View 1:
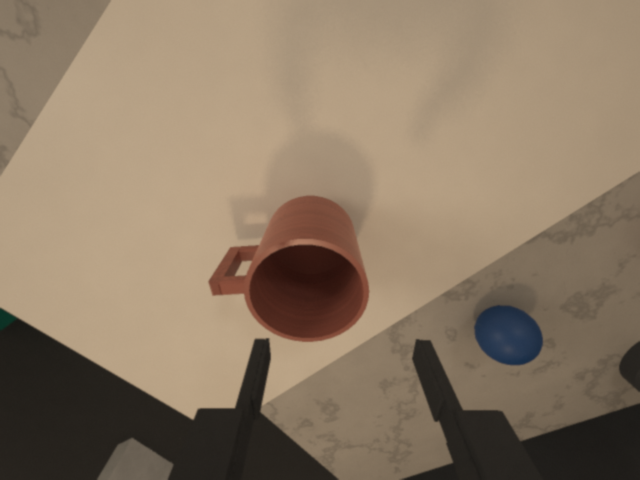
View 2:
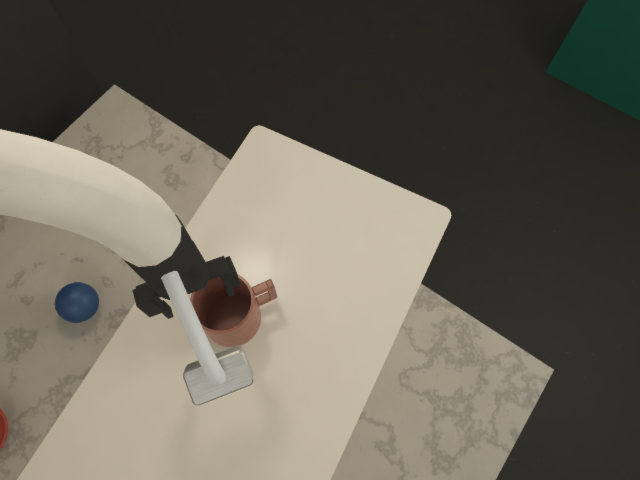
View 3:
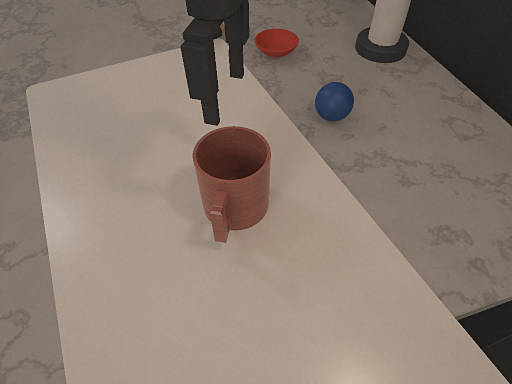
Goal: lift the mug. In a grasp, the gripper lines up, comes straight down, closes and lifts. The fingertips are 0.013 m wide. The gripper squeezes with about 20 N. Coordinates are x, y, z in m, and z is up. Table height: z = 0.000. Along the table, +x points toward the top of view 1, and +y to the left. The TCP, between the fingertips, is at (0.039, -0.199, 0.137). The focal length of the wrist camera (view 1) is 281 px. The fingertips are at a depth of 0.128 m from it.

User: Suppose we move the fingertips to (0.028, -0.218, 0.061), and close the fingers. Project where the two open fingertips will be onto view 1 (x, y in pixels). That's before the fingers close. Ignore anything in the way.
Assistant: (315, 276) and (406, 276)

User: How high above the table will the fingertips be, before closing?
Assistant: 0.061 m

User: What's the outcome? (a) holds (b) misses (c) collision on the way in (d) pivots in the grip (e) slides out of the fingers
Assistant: a

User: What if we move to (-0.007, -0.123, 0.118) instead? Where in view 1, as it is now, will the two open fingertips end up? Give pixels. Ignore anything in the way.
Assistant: (153, 379) and (263, 380)

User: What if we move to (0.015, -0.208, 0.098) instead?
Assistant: (297, 328) and (403, 328)

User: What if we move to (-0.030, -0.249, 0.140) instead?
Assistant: (369, 444) and (487, 445)
